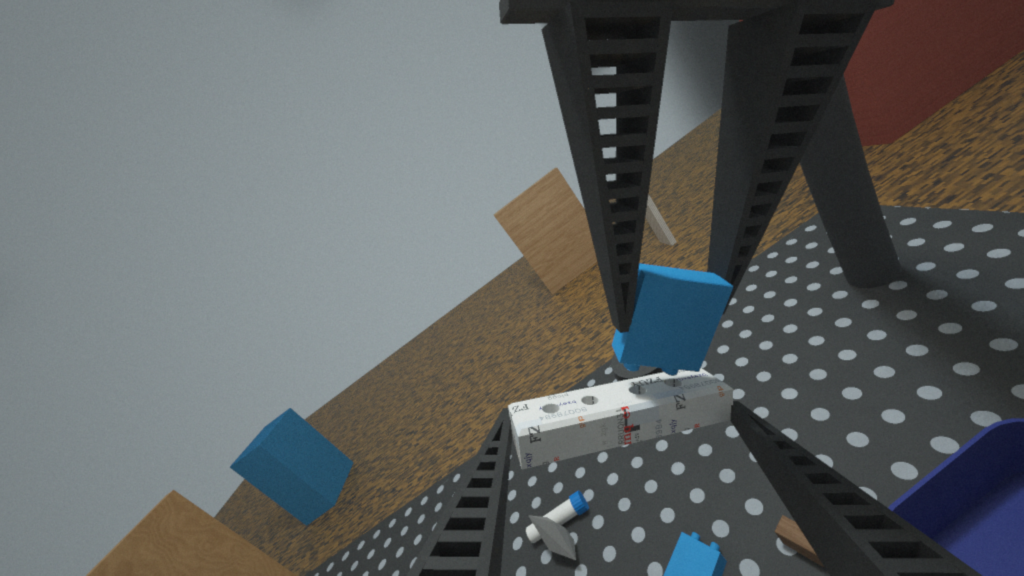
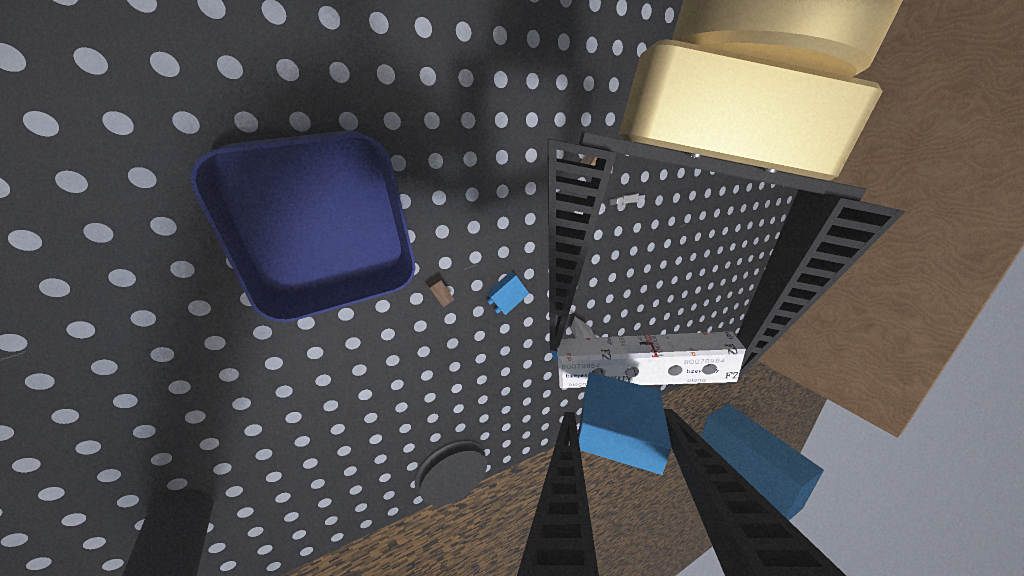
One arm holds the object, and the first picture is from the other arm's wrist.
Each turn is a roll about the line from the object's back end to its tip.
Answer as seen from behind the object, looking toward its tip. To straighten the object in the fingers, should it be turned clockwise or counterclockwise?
counterclockwise
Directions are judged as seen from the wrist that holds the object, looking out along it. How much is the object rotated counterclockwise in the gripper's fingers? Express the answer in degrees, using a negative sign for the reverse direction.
-13
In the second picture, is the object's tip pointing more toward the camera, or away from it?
away
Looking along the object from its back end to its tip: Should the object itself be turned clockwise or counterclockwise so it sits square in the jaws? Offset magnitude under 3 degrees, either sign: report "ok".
counterclockwise
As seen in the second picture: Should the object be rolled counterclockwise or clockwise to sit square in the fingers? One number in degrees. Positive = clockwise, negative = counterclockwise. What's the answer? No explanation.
-13
